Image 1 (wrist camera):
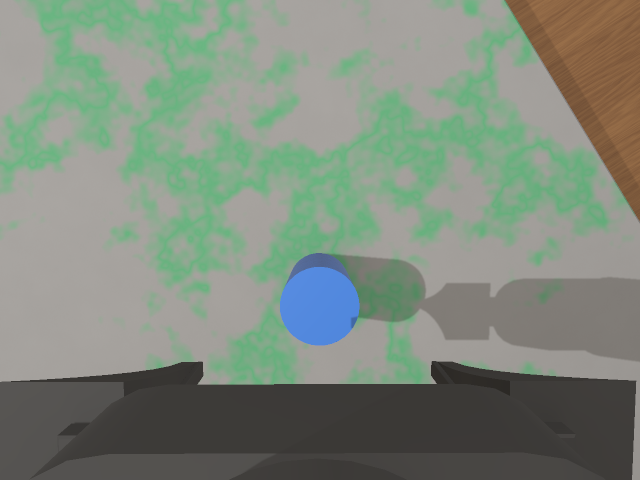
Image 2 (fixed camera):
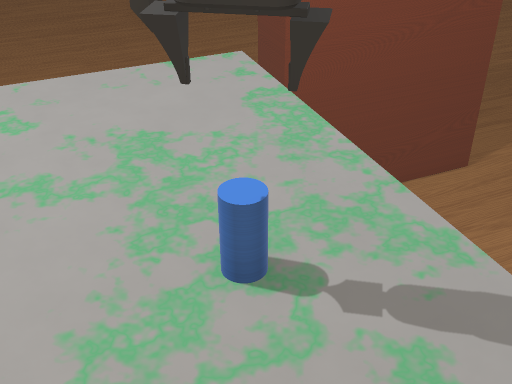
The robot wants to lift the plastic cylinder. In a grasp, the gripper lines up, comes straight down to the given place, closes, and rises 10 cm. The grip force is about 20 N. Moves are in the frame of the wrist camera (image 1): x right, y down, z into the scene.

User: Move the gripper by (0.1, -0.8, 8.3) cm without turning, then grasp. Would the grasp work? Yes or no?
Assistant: No

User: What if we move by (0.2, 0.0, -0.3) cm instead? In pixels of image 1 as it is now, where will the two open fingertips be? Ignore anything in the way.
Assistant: (207, 371) and (439, 370)

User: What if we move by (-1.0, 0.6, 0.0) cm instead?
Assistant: (173, 385) and (400, 385)

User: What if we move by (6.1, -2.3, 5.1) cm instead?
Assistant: (370, 284) and (539, 284)

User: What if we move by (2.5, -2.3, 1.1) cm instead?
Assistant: (282, 295) and (493, 295)

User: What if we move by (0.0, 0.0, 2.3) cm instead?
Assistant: (218, 351) and (416, 351)

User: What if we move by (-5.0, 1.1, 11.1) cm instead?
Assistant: (165, 333) and (296, 333)

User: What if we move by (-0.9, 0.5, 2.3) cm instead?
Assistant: (195, 364) and (392, 364)

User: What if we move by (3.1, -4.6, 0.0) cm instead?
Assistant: (296, 228) and (523, 228)
